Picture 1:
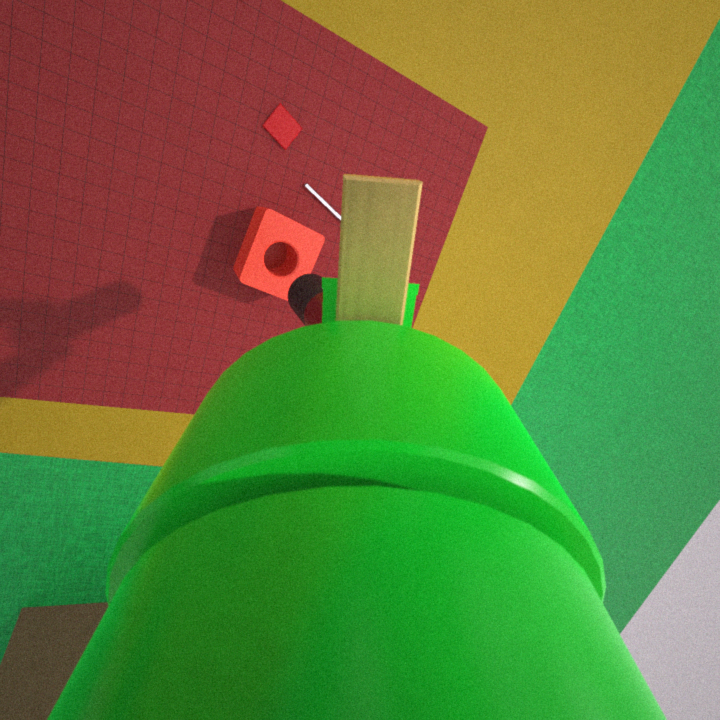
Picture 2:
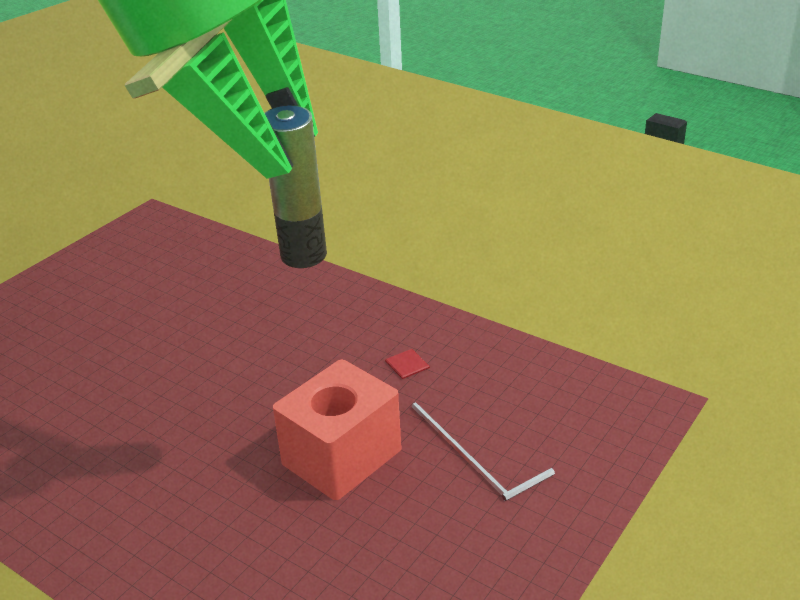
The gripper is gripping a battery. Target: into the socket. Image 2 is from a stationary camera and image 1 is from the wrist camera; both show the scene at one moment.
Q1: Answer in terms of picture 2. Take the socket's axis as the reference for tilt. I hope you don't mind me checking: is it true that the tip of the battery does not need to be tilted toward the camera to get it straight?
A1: No
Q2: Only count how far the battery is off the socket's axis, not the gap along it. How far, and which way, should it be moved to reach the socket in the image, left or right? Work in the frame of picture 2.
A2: 6.0 mm right
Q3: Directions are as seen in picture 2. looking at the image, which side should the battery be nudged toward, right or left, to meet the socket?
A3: right
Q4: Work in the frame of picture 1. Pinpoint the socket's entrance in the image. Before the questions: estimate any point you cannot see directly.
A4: [281, 259]
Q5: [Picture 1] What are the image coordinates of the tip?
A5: [309, 294]
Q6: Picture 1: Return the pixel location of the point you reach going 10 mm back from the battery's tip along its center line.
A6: [315, 302]
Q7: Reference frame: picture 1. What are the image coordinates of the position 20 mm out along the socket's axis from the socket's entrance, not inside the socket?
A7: [288, 265]
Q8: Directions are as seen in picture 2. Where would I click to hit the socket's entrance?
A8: [333, 399]
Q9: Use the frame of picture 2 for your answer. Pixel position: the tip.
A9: [303, 254]
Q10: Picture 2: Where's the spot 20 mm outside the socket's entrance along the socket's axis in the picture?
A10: [329, 368]
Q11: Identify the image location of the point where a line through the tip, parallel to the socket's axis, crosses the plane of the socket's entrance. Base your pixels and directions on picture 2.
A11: [321, 400]
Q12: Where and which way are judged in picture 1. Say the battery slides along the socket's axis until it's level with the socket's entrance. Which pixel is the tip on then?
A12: [273, 263]
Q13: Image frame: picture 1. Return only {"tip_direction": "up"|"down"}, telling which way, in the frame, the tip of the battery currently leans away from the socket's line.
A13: {"tip_direction": "up"}
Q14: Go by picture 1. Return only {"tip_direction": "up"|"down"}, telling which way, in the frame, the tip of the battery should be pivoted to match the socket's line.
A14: {"tip_direction": "down"}
